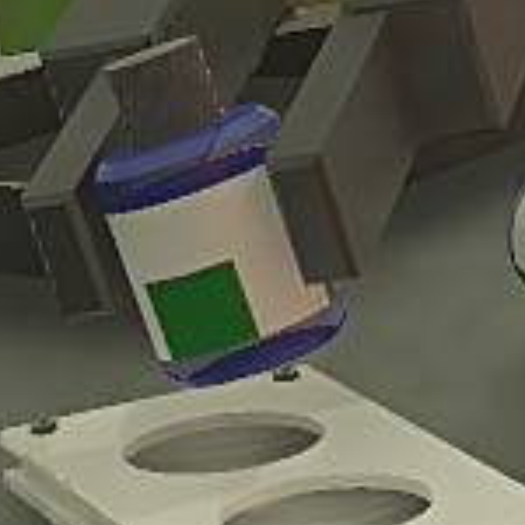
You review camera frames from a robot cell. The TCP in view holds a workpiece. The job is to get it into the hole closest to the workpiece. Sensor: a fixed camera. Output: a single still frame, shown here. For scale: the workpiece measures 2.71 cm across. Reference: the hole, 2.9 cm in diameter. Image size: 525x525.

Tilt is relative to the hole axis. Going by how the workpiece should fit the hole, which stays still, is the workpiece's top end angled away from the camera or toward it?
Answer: The top end is angled 5 degrees away from the camera.

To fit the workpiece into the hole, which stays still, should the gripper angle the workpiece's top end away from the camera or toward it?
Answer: Angle the top end 5 degrees toward the camera.

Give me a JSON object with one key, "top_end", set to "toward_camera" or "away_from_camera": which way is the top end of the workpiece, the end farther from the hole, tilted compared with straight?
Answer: {"top_end": "away_from_camera"}

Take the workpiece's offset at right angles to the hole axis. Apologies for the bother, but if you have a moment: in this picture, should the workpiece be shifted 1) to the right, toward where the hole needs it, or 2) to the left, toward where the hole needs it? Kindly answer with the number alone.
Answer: 2

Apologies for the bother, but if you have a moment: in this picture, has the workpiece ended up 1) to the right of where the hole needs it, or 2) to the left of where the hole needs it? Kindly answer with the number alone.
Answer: 1

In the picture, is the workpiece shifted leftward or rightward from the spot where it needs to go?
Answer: It's shifted rightward.

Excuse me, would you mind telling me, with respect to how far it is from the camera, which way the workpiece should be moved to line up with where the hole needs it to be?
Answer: Farther from the camera

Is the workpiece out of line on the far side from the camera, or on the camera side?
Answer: On the camera side, 3.7 mm.

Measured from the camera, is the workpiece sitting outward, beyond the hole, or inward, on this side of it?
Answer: Inward

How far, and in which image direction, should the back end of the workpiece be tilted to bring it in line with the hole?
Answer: 13° to the right
